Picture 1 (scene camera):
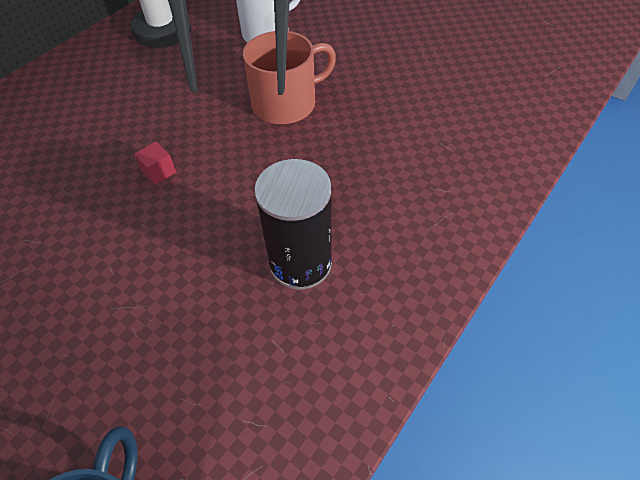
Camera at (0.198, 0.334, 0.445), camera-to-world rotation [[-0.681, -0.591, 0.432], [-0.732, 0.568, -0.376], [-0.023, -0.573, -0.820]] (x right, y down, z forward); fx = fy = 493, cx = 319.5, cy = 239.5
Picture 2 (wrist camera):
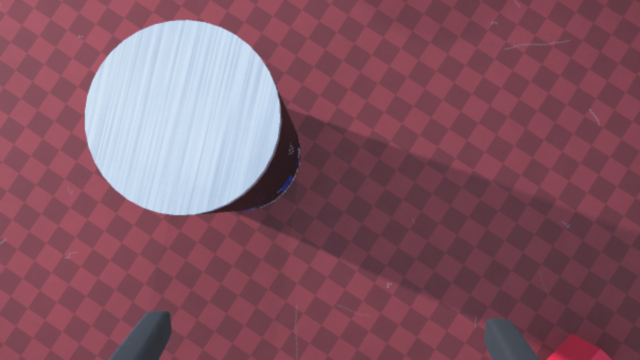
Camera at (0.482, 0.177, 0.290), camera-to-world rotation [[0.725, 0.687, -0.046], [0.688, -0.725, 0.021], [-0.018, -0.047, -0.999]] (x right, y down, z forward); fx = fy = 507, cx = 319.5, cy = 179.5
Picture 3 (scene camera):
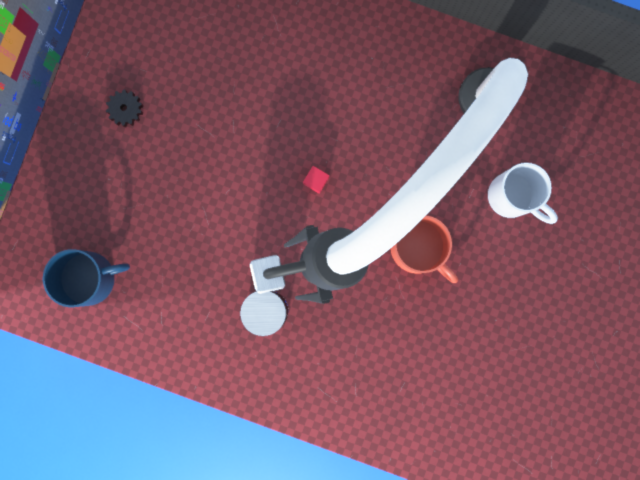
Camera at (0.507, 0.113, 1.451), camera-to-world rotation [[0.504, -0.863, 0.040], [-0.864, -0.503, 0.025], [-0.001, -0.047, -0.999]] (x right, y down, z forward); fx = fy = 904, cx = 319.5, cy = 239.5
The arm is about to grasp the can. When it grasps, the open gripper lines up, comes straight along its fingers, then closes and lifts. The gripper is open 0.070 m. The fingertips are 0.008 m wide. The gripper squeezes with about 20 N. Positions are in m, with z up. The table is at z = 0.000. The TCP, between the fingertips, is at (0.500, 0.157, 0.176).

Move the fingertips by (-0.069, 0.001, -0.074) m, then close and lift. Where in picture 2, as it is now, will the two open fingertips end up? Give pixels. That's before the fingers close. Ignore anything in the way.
(101, 146) and (288, 149)

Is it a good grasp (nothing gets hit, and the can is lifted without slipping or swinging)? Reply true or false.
true

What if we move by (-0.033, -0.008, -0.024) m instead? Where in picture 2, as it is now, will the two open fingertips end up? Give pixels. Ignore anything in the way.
(92, 238) and (348, 243)

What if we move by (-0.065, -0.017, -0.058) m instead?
(52, 187) and (256, 191)
